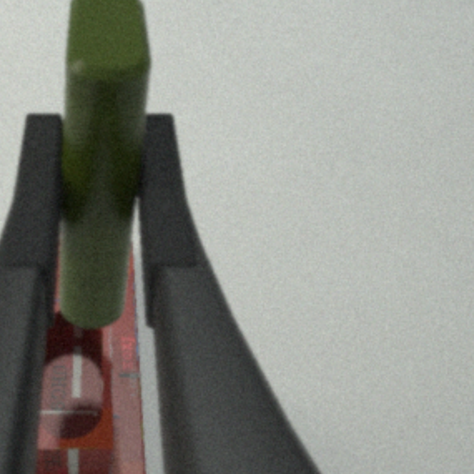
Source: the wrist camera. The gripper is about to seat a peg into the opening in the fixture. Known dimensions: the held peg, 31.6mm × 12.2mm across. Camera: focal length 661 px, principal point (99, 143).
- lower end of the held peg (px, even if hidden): (92, 268)
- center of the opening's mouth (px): (71, 367)
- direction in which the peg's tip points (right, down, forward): [-0.05, 0.82, 0.57]
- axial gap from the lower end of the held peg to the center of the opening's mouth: 27.6 mm
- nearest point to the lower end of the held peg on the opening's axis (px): (69, 280)
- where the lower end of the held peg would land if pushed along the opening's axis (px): (91, 354)
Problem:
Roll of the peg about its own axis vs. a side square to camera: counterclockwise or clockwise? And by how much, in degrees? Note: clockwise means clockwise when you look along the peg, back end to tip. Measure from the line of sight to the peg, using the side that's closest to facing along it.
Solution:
counterclockwise, 2°
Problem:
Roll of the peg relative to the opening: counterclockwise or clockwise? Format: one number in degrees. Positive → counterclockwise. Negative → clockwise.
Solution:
0
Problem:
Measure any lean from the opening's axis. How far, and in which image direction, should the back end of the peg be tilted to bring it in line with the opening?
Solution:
3° to the left
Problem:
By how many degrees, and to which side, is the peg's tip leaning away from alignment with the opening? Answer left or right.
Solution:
3 degrees, left
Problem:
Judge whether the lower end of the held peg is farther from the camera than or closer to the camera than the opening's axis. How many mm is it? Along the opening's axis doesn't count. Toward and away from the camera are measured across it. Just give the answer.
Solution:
farther, 3.1 mm
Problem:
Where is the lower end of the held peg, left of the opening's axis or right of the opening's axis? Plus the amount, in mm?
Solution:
right, 4.5 mm
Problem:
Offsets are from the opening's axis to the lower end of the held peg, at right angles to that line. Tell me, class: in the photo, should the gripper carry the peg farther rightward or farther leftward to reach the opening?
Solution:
It should carry it farther leftward.
